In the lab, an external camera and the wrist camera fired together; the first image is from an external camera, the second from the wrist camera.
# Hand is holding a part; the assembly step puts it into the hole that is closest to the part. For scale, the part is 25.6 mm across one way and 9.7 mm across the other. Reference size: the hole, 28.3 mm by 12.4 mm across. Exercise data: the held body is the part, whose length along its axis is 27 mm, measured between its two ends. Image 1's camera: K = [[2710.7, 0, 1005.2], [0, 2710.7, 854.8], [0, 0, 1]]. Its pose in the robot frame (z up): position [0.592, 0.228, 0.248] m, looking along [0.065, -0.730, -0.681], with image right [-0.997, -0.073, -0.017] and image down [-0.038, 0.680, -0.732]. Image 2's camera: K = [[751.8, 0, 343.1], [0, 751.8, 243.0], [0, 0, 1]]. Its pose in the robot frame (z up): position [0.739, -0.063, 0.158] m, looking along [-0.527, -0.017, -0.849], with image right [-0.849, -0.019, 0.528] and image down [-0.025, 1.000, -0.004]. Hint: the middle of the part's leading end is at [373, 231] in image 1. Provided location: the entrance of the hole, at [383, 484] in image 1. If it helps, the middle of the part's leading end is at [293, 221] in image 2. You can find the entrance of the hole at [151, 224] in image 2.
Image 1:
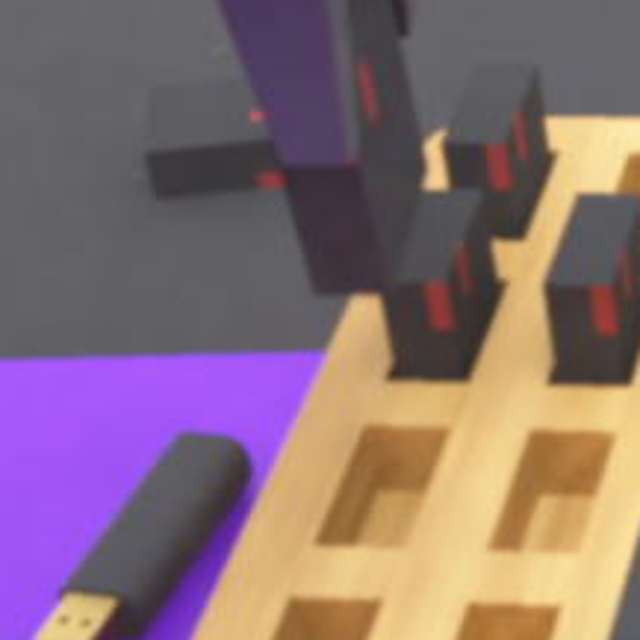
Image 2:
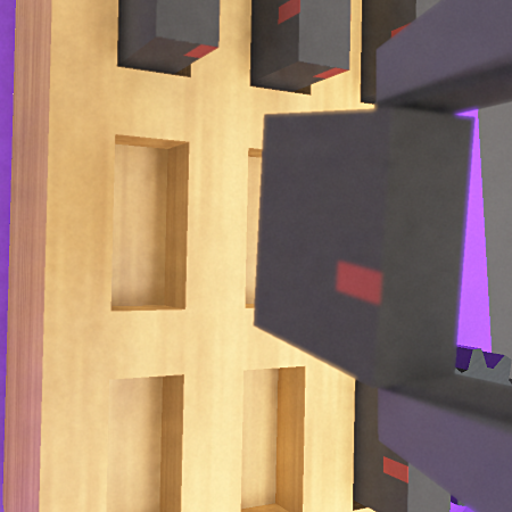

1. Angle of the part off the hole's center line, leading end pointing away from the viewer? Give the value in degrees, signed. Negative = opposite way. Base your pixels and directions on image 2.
+1

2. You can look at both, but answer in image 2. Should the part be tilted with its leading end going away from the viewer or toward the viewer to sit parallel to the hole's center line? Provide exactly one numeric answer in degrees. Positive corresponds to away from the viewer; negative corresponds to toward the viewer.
-1

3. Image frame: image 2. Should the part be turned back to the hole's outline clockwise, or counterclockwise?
clockwise

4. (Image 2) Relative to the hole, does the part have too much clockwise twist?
No.

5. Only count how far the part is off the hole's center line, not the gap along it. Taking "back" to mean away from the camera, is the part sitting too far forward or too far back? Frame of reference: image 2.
too far back

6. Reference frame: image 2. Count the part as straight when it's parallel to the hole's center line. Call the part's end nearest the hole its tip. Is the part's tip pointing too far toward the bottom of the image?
No

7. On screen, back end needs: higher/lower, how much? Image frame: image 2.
Higher, 7°

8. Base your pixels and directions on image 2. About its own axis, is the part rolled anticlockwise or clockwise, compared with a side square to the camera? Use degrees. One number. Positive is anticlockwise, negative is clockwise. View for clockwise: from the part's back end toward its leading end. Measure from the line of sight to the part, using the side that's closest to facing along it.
+10
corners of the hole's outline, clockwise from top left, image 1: [364, 424], [452, 427], [404, 548], [311, 545]
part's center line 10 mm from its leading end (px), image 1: [356, 164]
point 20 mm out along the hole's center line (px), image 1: [357, 358]
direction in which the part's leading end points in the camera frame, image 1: [0.03, 0.64, 0.77]
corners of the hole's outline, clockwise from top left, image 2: [115, 134], [189, 141], [185, 309], [110, 311]
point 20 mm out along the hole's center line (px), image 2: [195, 220]
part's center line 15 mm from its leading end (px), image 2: [358, 236]
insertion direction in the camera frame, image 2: [-0.53, 0.00, 0.85]
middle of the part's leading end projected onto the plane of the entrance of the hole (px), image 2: [184, 228]
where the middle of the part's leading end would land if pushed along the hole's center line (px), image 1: [424, 488]

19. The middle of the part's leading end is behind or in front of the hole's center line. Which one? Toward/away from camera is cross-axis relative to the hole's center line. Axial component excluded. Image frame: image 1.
in front

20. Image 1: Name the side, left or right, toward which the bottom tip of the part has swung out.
right

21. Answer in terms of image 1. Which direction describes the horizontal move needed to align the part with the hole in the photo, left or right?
Left

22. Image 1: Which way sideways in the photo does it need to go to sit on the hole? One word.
left
